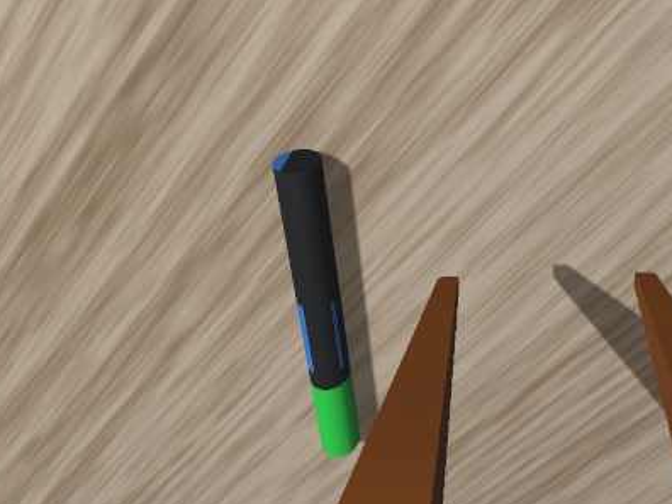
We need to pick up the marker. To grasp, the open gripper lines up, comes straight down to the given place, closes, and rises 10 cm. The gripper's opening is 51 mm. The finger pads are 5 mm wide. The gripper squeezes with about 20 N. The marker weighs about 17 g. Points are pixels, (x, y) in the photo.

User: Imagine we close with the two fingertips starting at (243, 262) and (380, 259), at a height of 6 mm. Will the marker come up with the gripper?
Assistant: Yes.
